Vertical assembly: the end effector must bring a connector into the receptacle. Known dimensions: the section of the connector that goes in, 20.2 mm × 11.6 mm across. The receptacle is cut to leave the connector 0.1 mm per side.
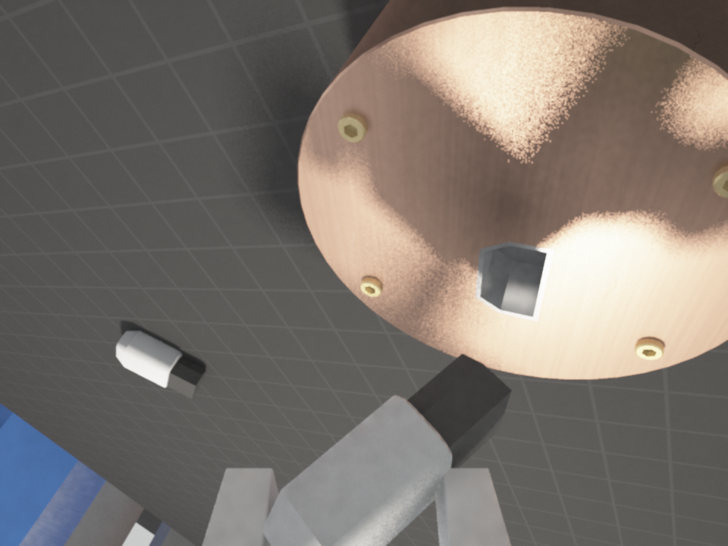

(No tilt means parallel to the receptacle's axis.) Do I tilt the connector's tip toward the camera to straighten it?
No.

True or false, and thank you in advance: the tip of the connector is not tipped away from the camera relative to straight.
True

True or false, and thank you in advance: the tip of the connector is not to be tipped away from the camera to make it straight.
False

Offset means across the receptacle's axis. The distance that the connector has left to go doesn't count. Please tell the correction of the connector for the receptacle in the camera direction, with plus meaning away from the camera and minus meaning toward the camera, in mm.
-6.3 mm

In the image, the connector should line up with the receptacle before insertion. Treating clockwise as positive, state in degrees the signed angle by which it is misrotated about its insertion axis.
+4°

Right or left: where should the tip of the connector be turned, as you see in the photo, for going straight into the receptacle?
left

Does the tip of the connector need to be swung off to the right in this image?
No.

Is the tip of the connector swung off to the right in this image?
Yes.
